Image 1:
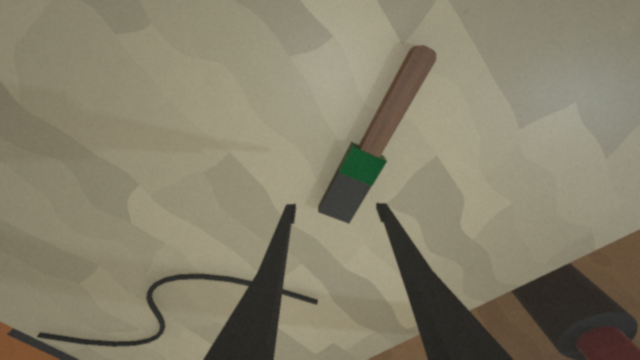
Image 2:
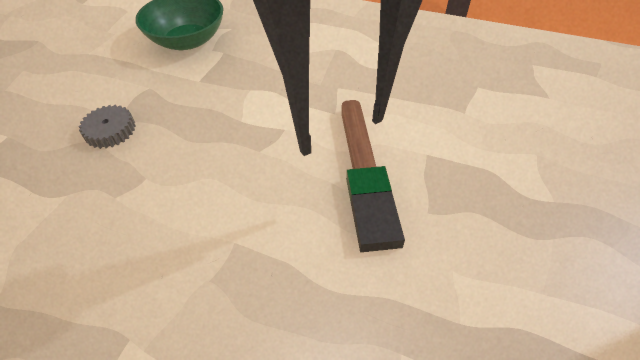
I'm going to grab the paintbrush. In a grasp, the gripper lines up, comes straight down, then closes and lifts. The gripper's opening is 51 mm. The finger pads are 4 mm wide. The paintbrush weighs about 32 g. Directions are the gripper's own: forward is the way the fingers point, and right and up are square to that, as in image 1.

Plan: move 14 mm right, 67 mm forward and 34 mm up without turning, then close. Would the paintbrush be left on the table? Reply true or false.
true

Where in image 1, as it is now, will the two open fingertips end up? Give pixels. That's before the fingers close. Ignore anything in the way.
(317, 125) and (380, 124)

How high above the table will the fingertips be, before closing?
8 mm

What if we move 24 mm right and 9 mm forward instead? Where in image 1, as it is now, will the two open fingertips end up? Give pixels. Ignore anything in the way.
(333, 198) and (408, 197)

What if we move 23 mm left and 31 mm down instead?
(265, 245) and (339, 244)

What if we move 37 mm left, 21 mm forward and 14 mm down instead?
(249, 208) and (318, 207)

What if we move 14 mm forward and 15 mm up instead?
(297, 175) and (374, 174)
